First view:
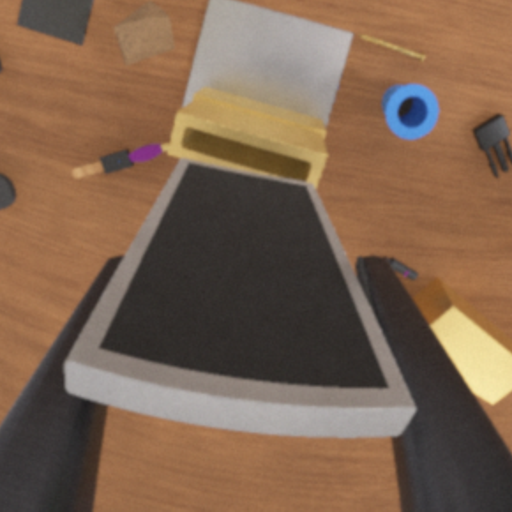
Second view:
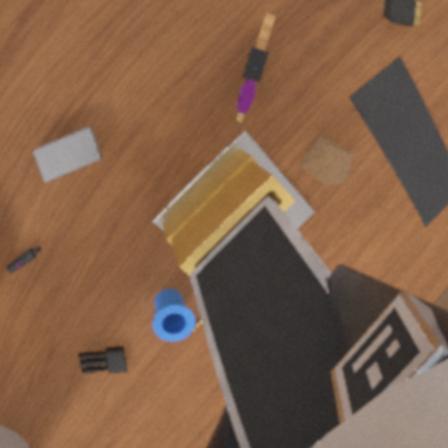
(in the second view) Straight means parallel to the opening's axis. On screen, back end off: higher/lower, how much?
Lower, 6.0°
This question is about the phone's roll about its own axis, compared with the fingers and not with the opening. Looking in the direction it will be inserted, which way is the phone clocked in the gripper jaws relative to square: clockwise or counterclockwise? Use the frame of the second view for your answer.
Clockwise
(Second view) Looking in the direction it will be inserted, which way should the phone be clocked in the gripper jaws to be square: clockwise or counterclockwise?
Counterclockwise
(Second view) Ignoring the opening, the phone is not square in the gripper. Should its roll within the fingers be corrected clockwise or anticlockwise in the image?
Anticlockwise
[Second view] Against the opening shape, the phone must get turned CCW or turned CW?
CW
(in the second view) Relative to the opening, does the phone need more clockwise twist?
Yes.
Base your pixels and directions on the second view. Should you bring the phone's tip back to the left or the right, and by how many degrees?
The left, 2.1°
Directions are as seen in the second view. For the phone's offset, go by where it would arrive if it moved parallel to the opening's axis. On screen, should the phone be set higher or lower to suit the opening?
lower
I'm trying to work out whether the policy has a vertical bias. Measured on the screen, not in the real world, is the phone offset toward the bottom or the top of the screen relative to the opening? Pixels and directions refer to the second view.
Top
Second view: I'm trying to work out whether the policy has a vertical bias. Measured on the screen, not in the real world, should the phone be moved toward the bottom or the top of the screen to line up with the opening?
Bottom
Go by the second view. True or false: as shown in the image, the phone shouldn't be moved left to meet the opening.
True
